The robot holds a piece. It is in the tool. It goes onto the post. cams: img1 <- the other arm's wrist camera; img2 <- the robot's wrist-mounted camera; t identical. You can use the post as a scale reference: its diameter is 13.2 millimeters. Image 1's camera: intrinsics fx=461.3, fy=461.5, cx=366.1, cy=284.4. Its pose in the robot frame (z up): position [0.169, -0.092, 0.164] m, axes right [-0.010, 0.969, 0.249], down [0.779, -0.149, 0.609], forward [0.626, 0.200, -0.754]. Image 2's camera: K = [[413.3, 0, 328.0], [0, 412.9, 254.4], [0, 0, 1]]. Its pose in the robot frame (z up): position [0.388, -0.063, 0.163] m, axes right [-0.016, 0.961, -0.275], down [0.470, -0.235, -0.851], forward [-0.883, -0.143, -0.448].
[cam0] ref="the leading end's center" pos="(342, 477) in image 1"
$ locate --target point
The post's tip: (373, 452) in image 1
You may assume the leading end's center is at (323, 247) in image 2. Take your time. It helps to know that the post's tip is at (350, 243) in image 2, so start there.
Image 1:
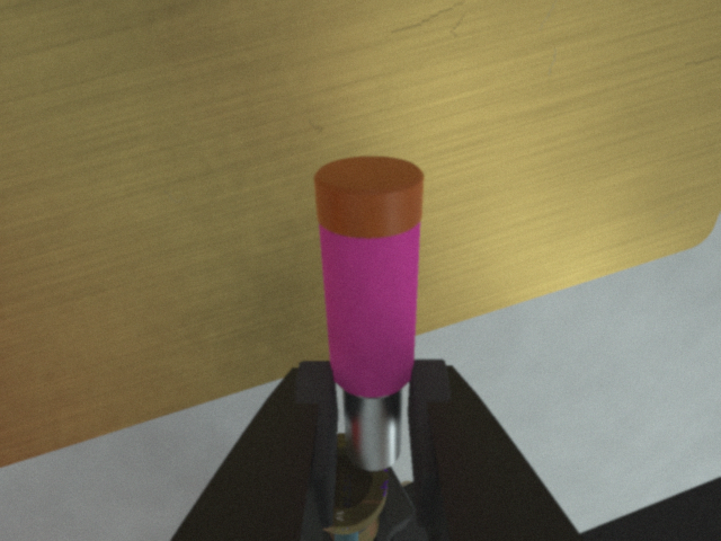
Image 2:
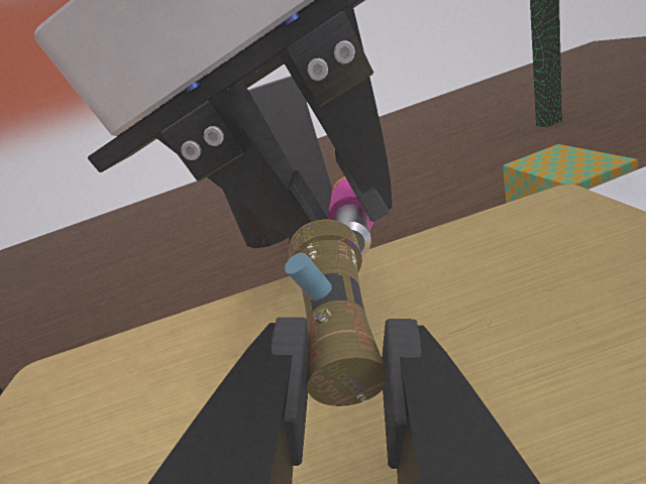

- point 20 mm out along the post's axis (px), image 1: (374, 501)
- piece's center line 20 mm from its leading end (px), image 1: (346, 497)
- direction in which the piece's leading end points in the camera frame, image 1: [-0.01, -0.61, -0.79]
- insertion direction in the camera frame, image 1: [-0.02, -0.85, -0.53]
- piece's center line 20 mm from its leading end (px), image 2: (331, 292)
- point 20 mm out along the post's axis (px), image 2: (350, 268)
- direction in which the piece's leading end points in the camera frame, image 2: [-0.12, -0.63, 0.77]
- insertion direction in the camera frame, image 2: [0.05, -0.37, 0.93]
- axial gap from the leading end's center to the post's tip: 3.7 mm
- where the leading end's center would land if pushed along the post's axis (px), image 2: (324, 243)
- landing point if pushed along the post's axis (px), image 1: (341, 467)
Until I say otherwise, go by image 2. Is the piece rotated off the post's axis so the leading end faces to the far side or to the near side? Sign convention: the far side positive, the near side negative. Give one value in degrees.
-17
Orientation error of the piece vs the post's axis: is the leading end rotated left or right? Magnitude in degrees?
11° left
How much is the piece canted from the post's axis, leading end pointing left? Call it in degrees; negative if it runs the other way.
+11
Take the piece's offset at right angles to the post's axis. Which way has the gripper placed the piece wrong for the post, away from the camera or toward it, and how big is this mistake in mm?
Away from the camera, 0.8 mm.
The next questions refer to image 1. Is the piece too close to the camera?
Yes.
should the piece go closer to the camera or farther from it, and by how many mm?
farther from the camera, 3.7 mm
